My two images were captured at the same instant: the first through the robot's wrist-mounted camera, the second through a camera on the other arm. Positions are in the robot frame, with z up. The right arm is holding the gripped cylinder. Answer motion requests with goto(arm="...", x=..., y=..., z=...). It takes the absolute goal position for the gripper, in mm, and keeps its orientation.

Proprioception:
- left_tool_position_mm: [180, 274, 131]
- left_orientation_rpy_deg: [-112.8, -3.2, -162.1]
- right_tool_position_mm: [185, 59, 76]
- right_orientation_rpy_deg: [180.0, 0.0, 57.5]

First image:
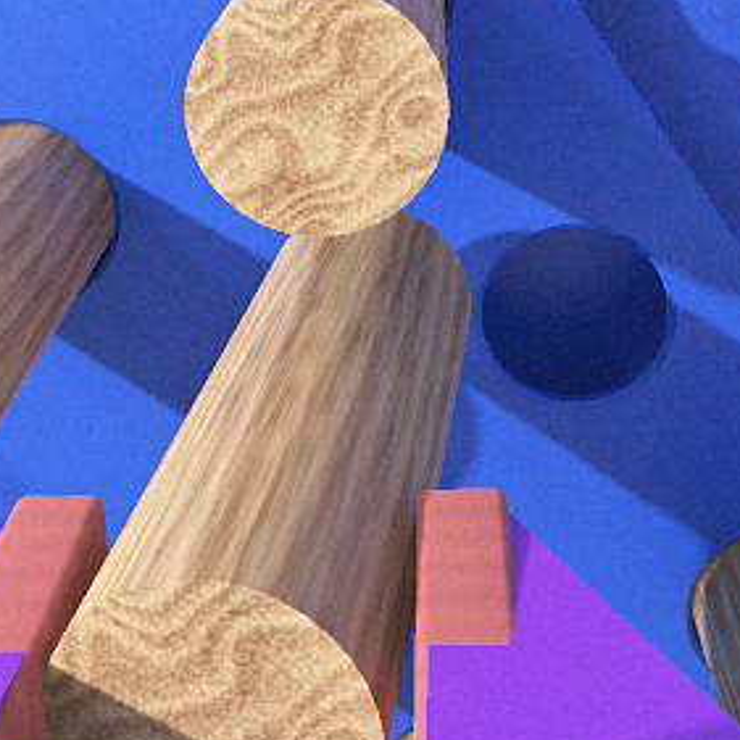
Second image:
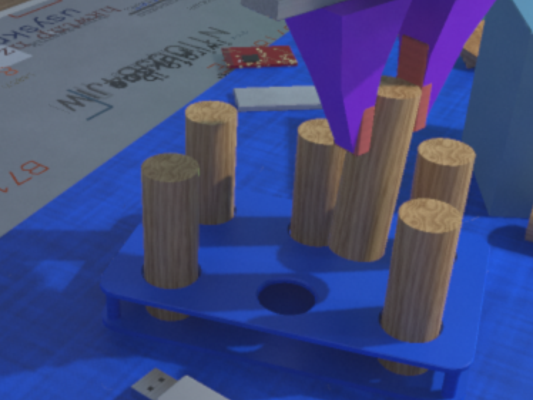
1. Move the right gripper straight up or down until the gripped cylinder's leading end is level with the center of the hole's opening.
goto(arm="right", x=185, y=59, z=59)
